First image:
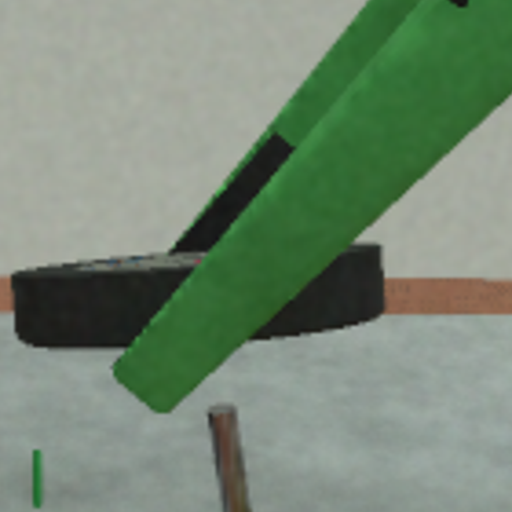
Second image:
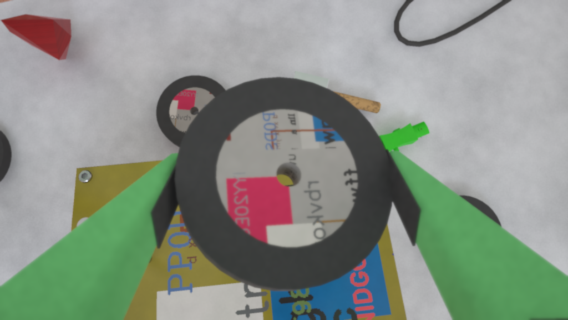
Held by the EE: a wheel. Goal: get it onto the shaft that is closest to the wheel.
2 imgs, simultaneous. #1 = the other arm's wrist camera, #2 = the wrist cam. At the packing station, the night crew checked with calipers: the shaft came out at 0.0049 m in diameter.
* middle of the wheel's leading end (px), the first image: (199, 325)
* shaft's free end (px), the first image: (221, 408)
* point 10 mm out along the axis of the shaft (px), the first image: (212, 349)
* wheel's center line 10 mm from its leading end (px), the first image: (194, 262)
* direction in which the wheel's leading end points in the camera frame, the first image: [0.08, 0.99, 0.07]
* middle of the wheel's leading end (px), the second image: (281, 185)
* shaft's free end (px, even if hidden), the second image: (287, 204)
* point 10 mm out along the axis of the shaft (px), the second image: (288, 195)
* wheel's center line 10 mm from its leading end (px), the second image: (288, 175)
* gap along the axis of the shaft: 15 mm
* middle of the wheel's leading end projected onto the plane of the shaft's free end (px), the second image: (282, 201)
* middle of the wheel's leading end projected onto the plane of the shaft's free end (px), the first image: (212, 413)
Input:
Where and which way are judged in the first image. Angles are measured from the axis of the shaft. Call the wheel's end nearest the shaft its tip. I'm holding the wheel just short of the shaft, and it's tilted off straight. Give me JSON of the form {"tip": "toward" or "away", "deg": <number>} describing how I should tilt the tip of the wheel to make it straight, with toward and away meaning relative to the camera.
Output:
{"tip": "away", "deg": 10}
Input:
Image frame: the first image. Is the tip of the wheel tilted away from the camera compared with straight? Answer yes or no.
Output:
no
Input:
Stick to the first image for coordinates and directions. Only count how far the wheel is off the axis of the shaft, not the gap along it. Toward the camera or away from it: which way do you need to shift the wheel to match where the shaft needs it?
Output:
Away
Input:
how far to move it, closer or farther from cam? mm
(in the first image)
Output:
farther, 2 mm
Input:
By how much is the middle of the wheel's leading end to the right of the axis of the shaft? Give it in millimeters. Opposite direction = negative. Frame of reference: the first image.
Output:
-1
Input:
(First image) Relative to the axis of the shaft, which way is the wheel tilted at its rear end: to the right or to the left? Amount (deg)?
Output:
right, 4°
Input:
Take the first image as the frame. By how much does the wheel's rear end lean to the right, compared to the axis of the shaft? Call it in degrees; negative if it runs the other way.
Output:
+4
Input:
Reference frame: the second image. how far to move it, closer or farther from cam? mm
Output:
closer, 1 mm
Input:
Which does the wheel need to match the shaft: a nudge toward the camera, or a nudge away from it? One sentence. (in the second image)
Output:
It needs a nudge toward the camera.
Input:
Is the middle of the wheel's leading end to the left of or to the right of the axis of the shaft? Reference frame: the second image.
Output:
left
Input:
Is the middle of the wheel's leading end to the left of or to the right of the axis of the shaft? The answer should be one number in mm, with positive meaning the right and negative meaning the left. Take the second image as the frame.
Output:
-2
